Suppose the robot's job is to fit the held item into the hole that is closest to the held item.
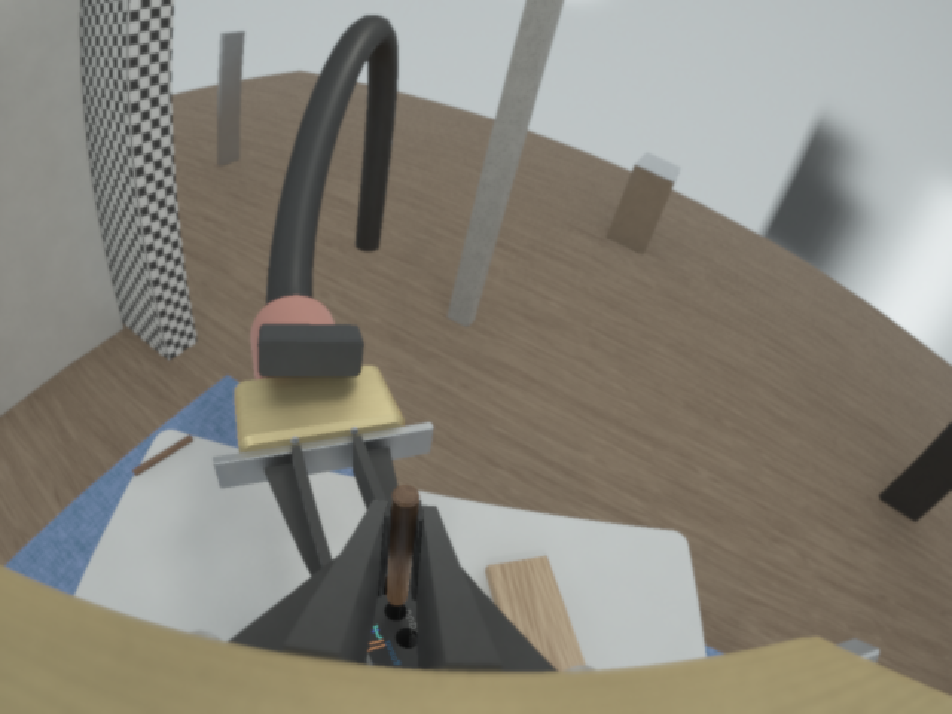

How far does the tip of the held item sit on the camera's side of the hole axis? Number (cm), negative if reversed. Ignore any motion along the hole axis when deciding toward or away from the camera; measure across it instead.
-0.25
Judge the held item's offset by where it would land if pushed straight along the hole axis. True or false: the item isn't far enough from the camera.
False
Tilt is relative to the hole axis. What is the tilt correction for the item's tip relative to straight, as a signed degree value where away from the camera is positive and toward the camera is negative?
-4.7°
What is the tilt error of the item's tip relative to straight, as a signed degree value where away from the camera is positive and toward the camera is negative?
+4.7°
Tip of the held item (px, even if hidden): [396, 597]
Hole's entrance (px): [395, 611]
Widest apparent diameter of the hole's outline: 23 px
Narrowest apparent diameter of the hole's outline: 20 px
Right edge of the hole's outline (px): [407, 612]
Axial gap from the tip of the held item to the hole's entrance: 0.73 cm
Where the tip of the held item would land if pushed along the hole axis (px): [396, 605]
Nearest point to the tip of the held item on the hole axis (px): [396, 602]
